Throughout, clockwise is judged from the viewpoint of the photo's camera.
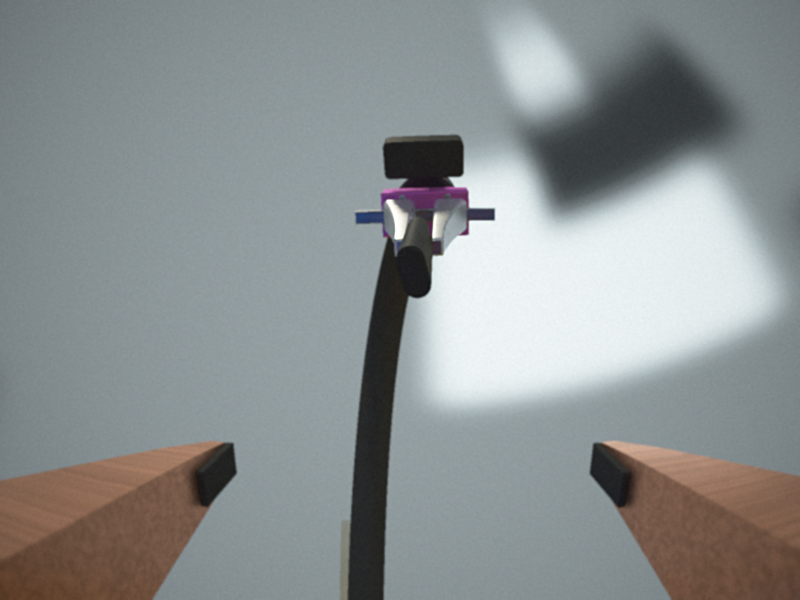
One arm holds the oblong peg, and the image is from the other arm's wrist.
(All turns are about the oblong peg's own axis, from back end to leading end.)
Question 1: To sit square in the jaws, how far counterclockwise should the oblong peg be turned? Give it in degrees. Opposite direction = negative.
-13

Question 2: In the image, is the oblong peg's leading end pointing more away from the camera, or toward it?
Toward
